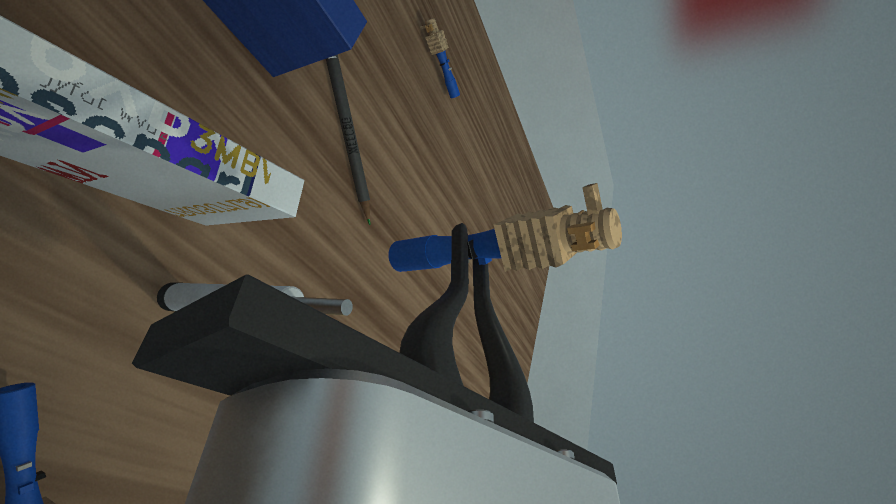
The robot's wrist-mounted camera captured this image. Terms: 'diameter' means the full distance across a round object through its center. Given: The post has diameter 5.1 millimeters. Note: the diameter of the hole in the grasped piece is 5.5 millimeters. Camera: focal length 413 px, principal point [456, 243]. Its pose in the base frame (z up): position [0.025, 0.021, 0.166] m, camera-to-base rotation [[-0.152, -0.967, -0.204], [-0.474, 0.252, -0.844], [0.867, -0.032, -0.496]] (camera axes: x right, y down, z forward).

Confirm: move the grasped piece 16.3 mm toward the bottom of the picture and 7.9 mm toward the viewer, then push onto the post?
No. Tilt the grasped piece's back end 4.0° toward the bottom of the picture and 7.7° away from the viewer, pivoting on its leading end. Then make that move, and slide it straight on.

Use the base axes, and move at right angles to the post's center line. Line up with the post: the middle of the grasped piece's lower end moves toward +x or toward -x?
-x

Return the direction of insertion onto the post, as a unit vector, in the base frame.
[0.00, 0.00, -1.00]

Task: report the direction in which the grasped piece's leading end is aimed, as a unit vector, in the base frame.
[-0.11, -0.10, -0.99]

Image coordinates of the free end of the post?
[346, 307]

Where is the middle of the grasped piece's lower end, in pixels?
[399, 256]

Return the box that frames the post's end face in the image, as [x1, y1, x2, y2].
[340, 299, 352, 315]

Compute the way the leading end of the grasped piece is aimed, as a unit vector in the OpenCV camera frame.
[-0.79, 0.11, 0.60]

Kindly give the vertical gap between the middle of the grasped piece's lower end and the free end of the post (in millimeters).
13.7 mm

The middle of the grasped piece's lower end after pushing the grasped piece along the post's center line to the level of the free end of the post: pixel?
[366, 257]
